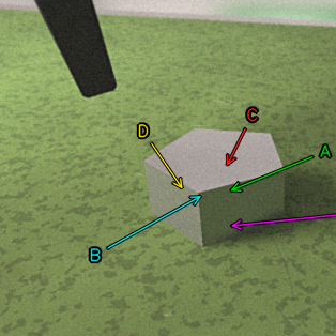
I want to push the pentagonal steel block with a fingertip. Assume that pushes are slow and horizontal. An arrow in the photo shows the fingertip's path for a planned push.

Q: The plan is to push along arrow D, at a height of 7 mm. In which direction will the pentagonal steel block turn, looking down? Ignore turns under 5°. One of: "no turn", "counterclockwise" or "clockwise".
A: counterclockwise
